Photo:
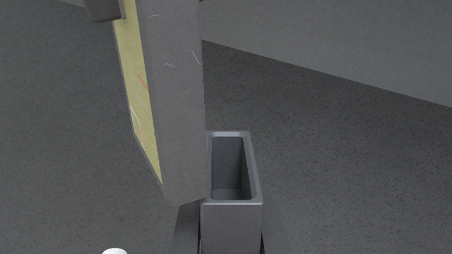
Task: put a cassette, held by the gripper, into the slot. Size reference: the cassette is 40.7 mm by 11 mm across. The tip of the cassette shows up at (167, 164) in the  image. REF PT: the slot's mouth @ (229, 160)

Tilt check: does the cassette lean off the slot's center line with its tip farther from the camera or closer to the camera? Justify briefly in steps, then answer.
Tip at (167, 164)
30 mm back along its center line: (154, 68)
If it were straight, that would be at (159, 64)
The difference has a component of 3.6 px closer to the camera
At about 1.05 px/mm, that's 3.6 / 1.05 = 3.4 mm
Its tail end leans asin(3.4 / 30) = 7° that way, so its tip points farther from the camera
=> farther

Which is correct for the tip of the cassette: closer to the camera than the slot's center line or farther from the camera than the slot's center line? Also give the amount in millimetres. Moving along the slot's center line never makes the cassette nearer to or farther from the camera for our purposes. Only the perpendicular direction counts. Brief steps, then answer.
Tip at (167, 164), slot at (229, 160)
Gap along the axis ≈ 2.9 mm
Pushed straight in, it lands at (167, 172)
Its miss has a component of 10.3 px closer to the camera
Scale that way ≈ 1.6 px/mm
Offset = 10.3 / 1.6 = 6.4 mm
=> closer, 6.4 mm

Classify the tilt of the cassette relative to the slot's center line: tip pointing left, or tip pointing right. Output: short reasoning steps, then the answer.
Tip at (167, 164)
30 mm back along its center line: (154, 68)
If it were straight, that would be at (159, 64)
The difference has a component of 3.7 px left
At about 3.93 px/mm, that's 3.7 / 3.93 = 0.9 mm
Its tail end leans asin(0.9 / 30) = 2° that way, so its tip points right
=> right

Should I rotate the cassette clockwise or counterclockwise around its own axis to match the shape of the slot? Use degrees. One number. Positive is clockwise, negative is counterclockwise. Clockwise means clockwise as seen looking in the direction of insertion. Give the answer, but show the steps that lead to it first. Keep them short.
Across its tip, its midline runs from (154, 167) to (179, 160)
Matched to the slot, that would run from (153, 164) to (180, 163)
So it's rolled about 25° counterclockwise
=> 25

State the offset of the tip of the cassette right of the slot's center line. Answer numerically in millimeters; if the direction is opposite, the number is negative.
-19.5

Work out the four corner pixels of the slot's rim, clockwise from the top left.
(212, 133), (242, 133), (252, 197), (210, 197)

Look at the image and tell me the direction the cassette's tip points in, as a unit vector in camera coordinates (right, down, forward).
[0.02, 0.82, 0.58]

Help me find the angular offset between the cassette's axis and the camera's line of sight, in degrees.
54°
